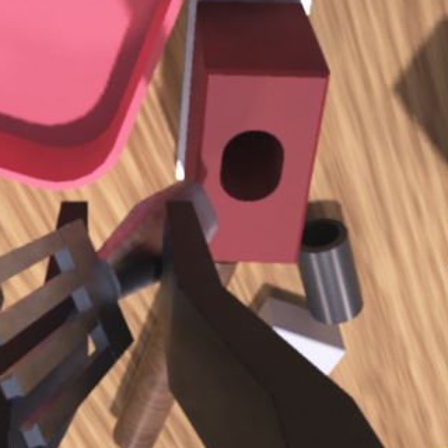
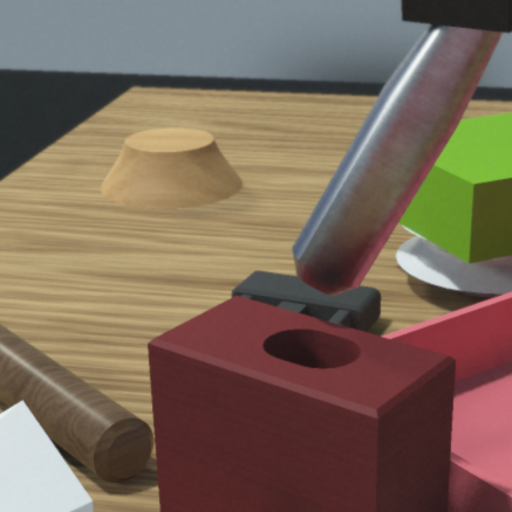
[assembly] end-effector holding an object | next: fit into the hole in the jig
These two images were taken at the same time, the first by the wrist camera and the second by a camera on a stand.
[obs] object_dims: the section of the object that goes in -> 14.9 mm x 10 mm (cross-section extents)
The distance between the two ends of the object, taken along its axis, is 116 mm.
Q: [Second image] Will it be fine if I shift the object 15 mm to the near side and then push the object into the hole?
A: No. Swing the object's rear end 28.3° left and 3.7° to the far side, pivoting on its leading end. Twist it 29.4° clockwise, as seen from its rear end. Then make that move, and push it straight in.
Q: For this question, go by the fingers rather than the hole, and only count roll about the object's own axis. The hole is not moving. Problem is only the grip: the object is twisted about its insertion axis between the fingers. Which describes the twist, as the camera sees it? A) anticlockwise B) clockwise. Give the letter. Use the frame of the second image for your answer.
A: A
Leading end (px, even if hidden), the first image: (193, 209)
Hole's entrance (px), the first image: (251, 166)
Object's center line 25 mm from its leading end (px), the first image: (173, 226)
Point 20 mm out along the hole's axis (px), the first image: (260, 216)
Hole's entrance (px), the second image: (311, 348)
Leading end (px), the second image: (316, 282)
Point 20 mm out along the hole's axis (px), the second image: (311, 245)
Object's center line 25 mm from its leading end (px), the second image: (381, 173)
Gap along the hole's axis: 7 mm
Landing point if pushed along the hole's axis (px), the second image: (316, 314)
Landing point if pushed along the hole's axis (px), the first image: (192, 193)
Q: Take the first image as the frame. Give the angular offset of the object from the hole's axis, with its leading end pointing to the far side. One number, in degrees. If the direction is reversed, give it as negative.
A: +27.4
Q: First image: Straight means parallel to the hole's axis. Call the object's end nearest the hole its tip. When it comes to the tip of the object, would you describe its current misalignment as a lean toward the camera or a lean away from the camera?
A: Away
